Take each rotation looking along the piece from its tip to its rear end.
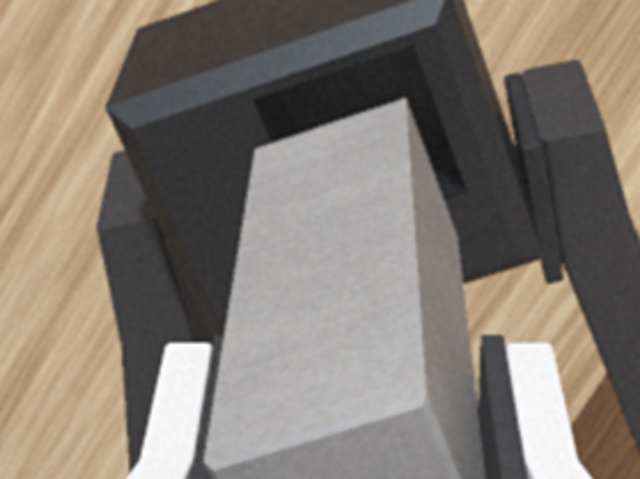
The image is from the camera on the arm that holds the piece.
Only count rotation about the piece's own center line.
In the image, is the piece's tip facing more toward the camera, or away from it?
Away
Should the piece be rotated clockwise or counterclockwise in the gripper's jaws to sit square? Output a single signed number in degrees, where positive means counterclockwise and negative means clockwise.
+20.0
